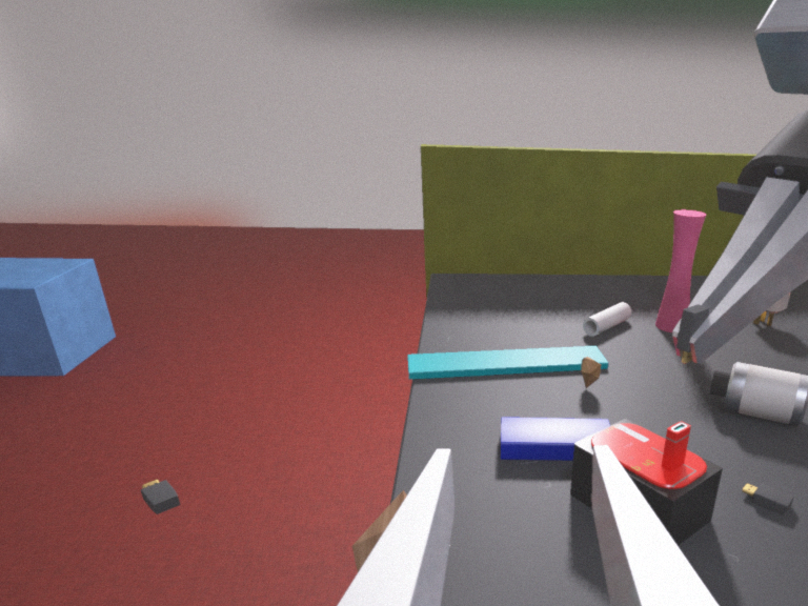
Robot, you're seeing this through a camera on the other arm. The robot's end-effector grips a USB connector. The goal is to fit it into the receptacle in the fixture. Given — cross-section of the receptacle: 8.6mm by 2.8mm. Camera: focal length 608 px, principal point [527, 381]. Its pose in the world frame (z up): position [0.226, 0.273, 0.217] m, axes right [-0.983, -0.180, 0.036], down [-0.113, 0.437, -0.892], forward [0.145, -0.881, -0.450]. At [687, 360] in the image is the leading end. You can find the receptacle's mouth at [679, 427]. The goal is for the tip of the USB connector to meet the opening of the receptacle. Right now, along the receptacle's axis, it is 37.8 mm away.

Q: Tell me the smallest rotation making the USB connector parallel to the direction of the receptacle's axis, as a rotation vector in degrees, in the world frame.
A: [0, 0, 0]
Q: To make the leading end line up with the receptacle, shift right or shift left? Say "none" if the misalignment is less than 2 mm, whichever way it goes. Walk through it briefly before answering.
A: Leading end at [687, 360], receptacle at [679, 427]
Gap along the axis ≈ 37.8 mm
Pushed straight in, it lands at [675, 429]
Its miss has a component of 2.9 px left
Scale that way ≈ 2.04 px/mm
Offset = 2.9 / 2.04 = 1.4 mm
Answer: none
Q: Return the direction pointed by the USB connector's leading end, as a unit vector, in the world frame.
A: [0.00, 0.00, -1.00]
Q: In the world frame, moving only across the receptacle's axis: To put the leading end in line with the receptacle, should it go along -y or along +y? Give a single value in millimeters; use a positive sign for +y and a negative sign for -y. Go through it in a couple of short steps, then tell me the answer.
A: Move right ≈ 1.4 mm, along [-0.99, 0.12, 0.00]
Move farther from the camera ≈ 2.3 mm, along [-0.12, -0.99, 0.00]
y: 1.4 × 0.12 + 2.3 × -0.99 = -2.1 mm
Answer: -2.1
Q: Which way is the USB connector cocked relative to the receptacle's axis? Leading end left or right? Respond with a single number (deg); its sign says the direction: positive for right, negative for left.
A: 0
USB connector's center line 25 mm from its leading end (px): [696, 311]
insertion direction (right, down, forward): [-0.04, 0.89, 0.45]
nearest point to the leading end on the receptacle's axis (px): [690, 359]
